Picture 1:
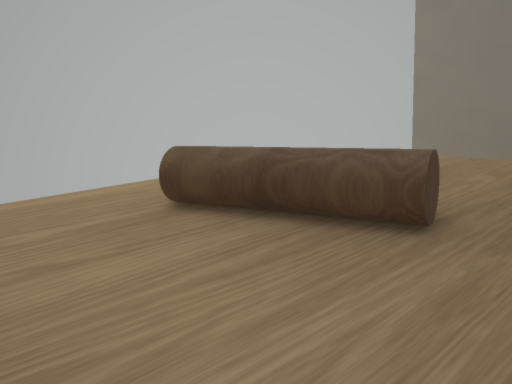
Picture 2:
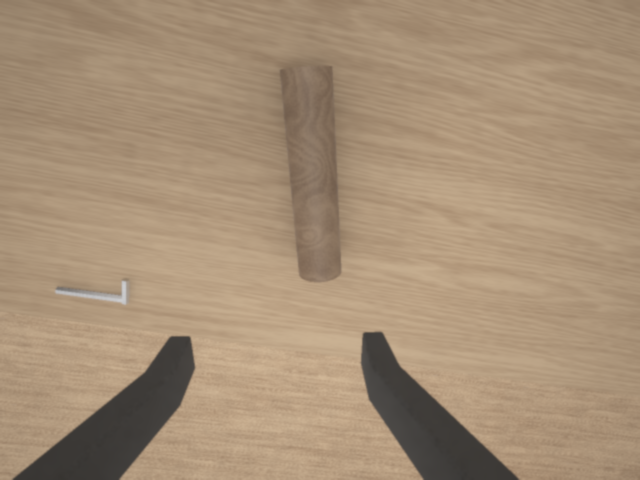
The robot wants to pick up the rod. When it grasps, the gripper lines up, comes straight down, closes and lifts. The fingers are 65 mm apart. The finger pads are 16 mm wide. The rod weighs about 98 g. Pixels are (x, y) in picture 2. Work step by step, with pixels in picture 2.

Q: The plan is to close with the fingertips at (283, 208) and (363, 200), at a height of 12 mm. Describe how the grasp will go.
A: Way in: clear.
The fingers overlap it by 25 mm from their tips.
Width at the pads: 35 mm
Once gripped, the pads press on it head-on.
Weight: about 98 g
Center of mass: (313, 180), 22 mm horizontally from the middle of where it's gripped
The pads can hold that.
Answer: It's held firmly, and lifts cleanly.
